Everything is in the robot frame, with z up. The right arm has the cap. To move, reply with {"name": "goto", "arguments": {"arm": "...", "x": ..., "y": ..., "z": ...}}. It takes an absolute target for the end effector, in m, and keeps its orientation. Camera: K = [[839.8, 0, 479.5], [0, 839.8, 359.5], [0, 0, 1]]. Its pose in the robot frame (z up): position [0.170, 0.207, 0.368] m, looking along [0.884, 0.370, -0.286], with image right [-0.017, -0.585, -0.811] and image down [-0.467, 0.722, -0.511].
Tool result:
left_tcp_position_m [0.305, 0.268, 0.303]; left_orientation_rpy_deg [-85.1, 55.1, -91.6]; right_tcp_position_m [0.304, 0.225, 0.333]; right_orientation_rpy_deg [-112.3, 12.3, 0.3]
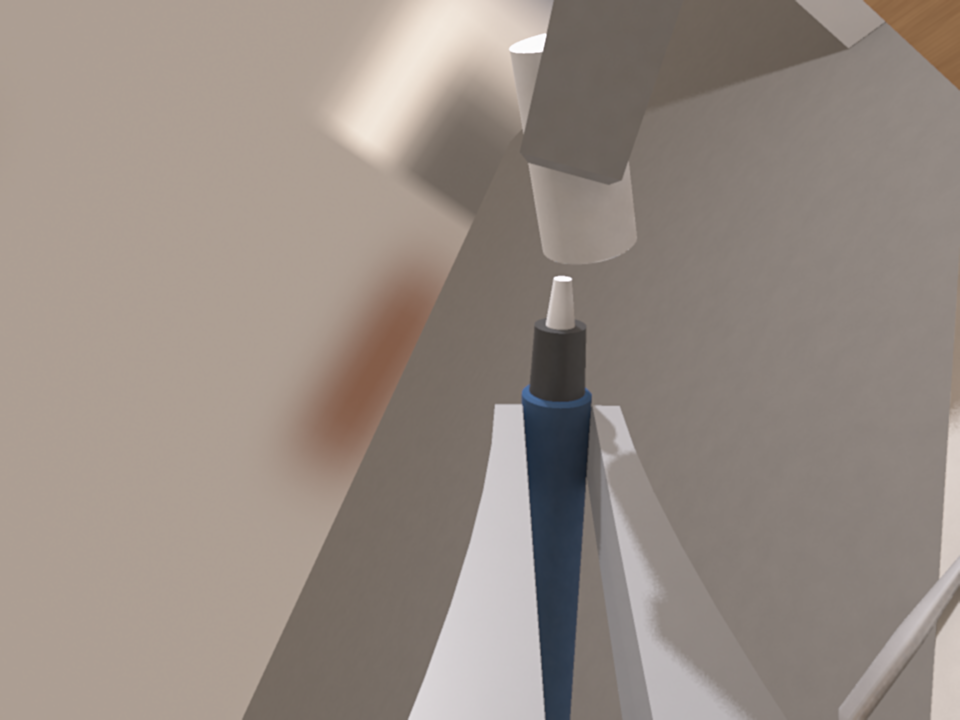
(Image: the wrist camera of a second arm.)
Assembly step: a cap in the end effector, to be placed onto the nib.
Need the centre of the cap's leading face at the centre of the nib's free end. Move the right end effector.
{"name": "goto", "arguments": {"arm": "right", "x": 0.307, "y": 0.233, "z": 0.332}}
